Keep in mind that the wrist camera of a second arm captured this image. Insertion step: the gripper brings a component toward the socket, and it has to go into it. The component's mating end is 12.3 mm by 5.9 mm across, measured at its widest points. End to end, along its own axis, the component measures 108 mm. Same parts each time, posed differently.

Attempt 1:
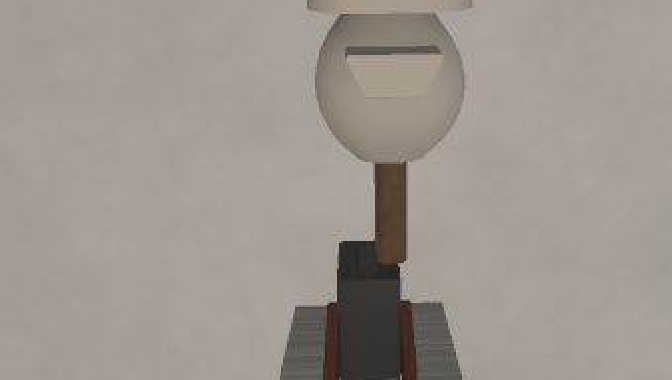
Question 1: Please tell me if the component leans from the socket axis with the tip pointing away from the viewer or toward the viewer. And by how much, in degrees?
0 degrees
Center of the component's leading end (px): (390, 250)
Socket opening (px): (368, 259)

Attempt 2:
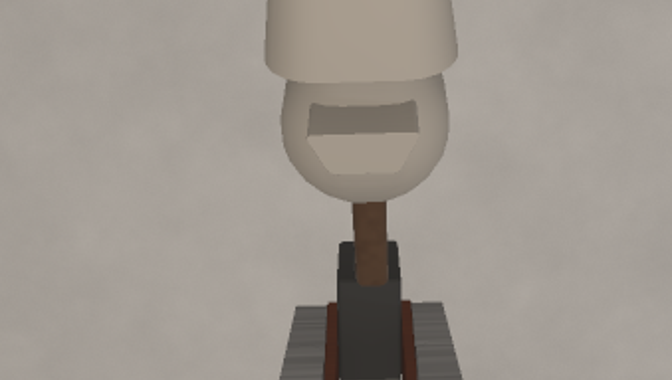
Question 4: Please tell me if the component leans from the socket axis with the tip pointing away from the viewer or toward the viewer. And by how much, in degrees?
18 degrees away
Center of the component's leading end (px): (372, 263)
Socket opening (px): (368, 259)
